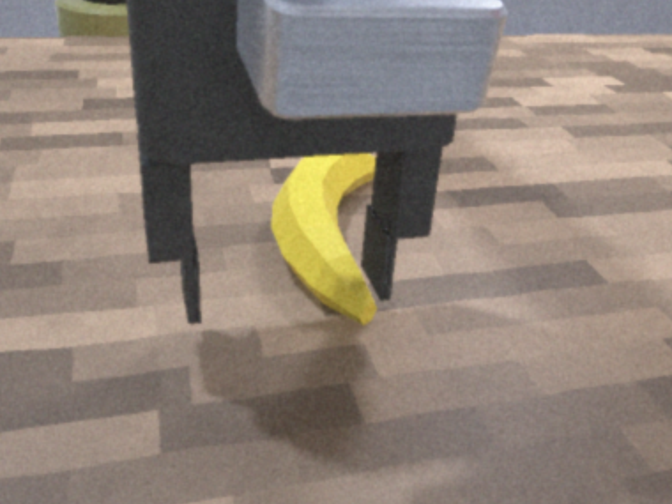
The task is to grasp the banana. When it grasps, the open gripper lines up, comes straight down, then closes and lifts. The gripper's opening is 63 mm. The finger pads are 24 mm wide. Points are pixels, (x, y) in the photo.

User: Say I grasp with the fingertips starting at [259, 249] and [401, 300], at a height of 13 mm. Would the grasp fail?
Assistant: Yes
